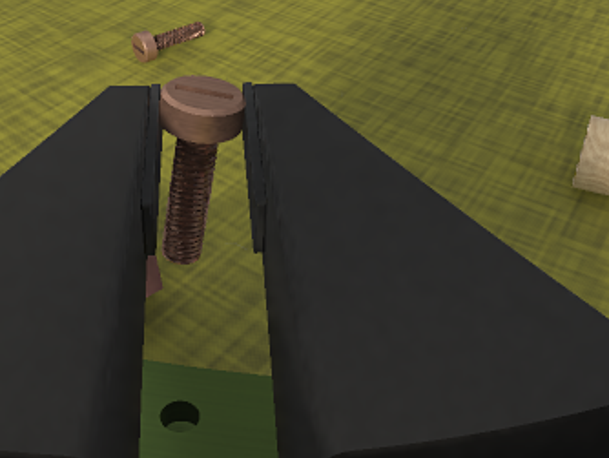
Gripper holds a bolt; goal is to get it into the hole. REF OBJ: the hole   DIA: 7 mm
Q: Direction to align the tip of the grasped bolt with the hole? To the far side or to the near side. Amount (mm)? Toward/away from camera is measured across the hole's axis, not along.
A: Near side, 4.5 mm
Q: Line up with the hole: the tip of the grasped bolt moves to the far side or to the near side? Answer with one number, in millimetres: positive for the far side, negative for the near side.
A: -4.5
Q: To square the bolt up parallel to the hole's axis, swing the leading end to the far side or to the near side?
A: Far side
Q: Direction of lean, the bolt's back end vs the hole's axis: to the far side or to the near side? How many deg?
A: Far side, 6°
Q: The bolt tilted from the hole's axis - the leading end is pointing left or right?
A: Left
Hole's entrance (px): (179, 416)
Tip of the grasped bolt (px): (180, 253)
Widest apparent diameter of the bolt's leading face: 39 px
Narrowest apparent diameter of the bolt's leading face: 23 px
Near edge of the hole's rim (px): (180, 432)
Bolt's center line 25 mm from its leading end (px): (202, 108)
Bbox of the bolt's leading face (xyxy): [161, 241, 200, 265]
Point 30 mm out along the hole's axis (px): (173, 311)
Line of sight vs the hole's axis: 33°
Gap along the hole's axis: 38.2 mm
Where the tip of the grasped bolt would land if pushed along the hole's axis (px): (187, 395)
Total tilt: 10°
